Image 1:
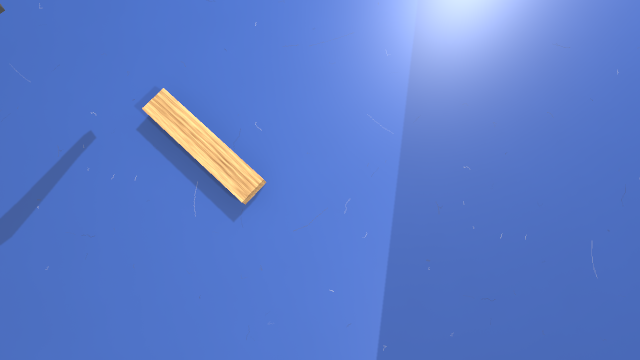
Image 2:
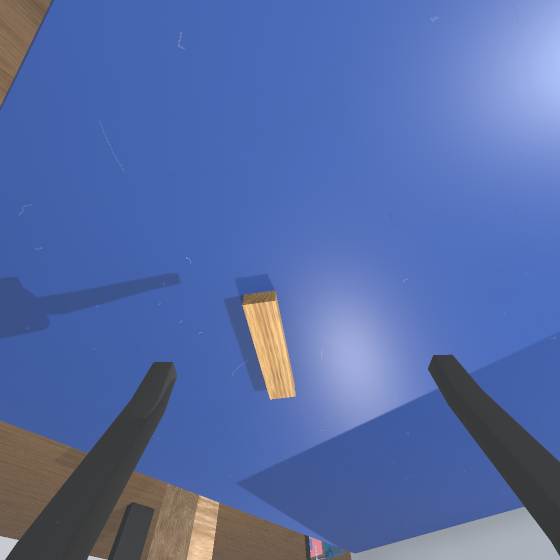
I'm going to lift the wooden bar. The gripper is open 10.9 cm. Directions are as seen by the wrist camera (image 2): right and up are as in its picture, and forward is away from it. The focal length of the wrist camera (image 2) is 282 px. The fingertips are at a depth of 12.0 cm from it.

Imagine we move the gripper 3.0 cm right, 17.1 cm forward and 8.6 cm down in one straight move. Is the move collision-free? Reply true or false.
true
